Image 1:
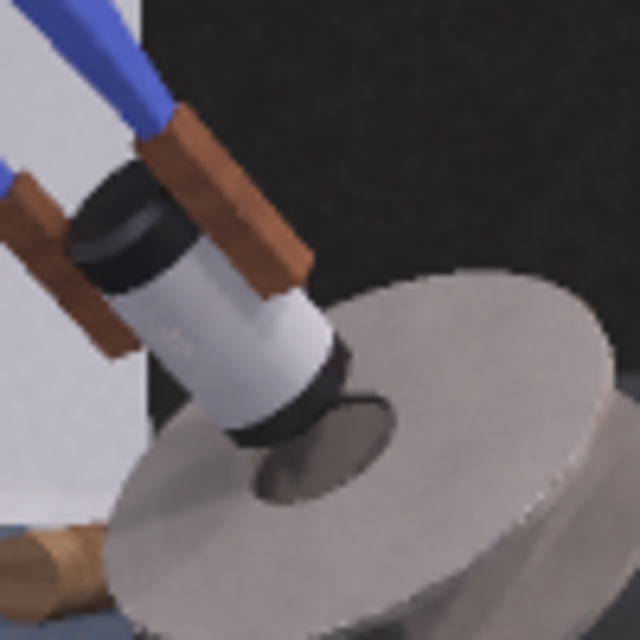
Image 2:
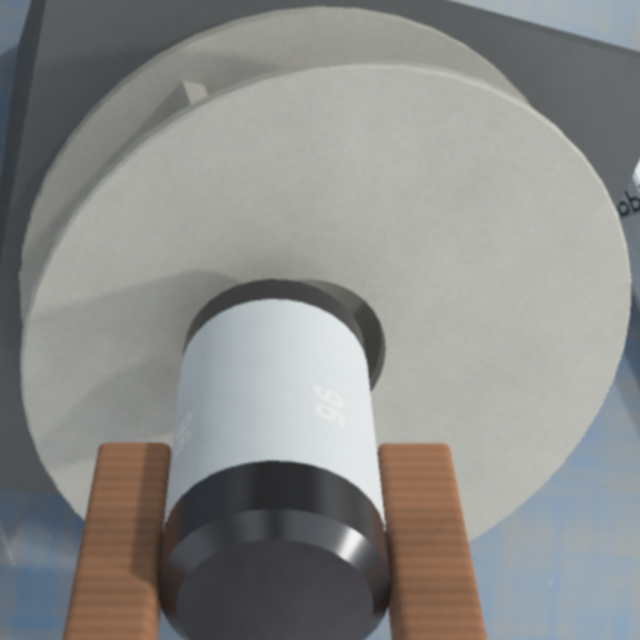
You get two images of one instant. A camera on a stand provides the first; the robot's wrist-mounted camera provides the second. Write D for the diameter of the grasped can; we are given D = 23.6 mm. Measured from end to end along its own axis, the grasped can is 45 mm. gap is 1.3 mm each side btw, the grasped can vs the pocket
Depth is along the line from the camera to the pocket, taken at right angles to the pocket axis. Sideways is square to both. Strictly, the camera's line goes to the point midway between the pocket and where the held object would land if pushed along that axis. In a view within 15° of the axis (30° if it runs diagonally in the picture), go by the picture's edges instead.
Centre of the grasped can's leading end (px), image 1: [297, 402]
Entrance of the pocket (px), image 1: [320, 447]
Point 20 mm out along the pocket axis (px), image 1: [264, 350]
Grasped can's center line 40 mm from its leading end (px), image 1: [140, 221]
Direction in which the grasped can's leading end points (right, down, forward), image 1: [0.55, 0.62, 0.56]
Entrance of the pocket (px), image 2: [294, 362]
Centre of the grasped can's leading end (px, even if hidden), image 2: [274, 347]
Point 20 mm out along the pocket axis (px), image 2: [326, 450]
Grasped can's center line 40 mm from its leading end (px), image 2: [274, 571]
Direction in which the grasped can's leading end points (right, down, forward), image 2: [-0.01, -0.61, 0.79]
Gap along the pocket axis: 5 mm
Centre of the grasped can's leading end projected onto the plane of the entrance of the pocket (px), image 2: [267, 328]
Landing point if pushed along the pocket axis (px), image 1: [311, 426]
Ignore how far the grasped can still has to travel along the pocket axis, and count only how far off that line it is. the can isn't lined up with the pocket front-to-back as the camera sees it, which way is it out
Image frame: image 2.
forward, toward the camera
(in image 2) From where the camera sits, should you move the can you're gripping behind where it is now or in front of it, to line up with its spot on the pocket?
Behind
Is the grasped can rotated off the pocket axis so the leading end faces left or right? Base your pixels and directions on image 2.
Right
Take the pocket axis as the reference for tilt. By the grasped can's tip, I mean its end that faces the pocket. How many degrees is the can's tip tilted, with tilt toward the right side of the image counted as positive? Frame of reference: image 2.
11°
